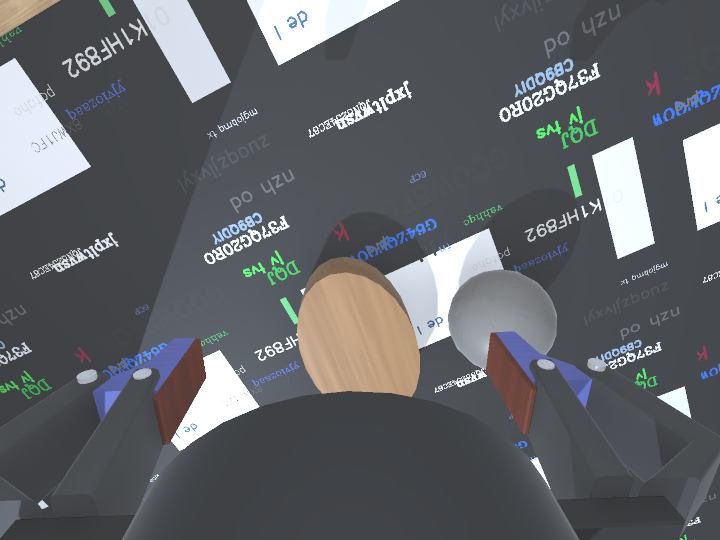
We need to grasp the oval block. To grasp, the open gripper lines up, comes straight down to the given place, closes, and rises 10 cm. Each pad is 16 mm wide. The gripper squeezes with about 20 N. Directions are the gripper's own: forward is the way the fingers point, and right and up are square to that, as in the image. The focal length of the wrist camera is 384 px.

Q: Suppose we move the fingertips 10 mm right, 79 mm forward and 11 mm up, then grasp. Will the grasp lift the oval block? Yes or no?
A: No

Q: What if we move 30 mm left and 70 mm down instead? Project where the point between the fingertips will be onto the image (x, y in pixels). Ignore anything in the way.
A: [275, 504]

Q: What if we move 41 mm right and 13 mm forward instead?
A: [452, 334]

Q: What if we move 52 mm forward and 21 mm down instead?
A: [347, 333]
